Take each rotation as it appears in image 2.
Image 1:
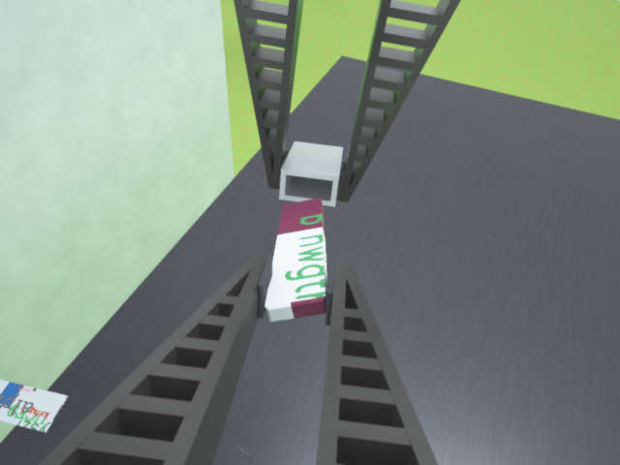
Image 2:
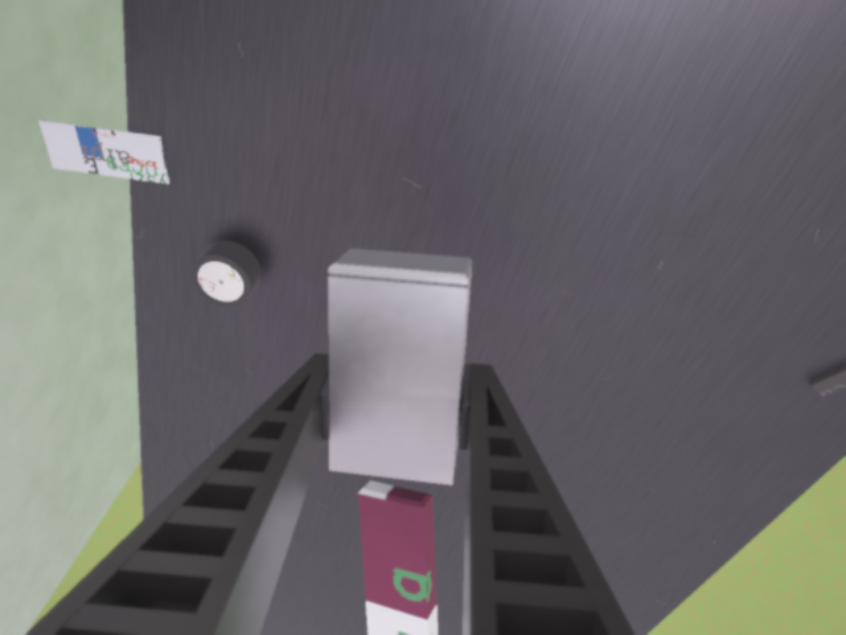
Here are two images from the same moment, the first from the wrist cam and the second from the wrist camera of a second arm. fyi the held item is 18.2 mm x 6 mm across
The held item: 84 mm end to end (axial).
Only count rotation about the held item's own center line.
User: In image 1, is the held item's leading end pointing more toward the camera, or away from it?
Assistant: Away
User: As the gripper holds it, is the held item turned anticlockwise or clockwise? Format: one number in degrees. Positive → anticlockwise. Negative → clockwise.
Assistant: -14
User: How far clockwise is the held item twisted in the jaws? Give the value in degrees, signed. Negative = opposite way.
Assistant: 14
